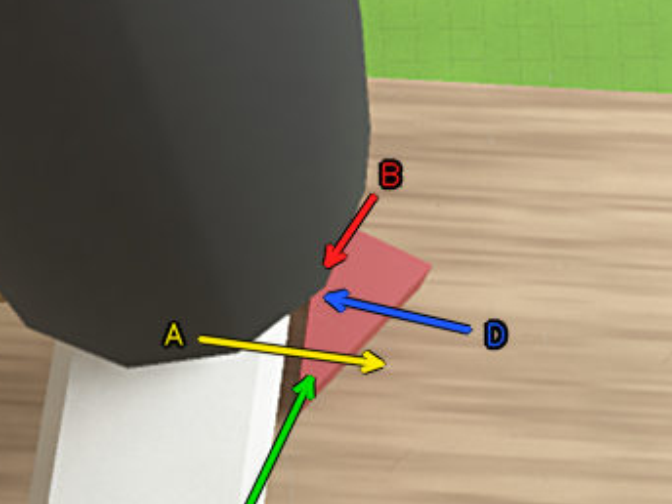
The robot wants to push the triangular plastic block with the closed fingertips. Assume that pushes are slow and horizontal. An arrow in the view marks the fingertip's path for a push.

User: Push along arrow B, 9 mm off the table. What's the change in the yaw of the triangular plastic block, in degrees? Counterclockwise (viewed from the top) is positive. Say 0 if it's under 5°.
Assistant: 25

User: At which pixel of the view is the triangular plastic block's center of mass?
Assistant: (347, 305)

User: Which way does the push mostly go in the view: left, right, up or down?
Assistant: down
